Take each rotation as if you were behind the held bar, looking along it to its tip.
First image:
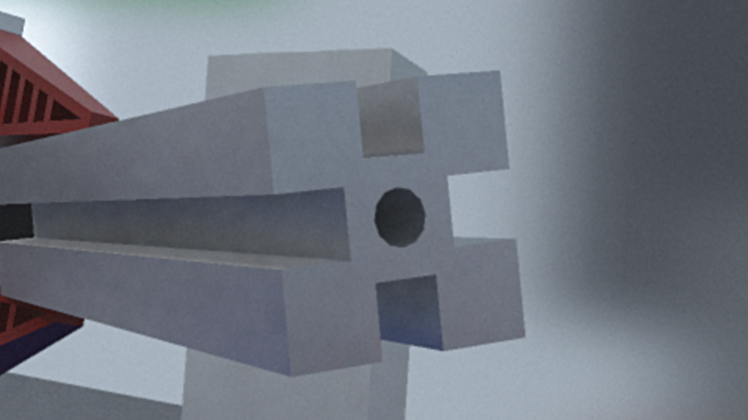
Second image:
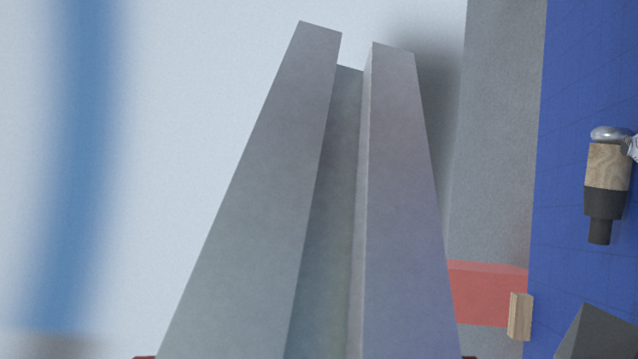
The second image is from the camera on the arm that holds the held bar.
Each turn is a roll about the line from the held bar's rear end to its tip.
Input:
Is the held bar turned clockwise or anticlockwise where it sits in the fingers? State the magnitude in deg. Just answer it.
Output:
16 degrees clockwise
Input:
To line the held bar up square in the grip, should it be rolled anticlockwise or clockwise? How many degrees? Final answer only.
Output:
16 degrees anticlockwise
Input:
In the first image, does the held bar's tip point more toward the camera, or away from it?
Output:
Toward
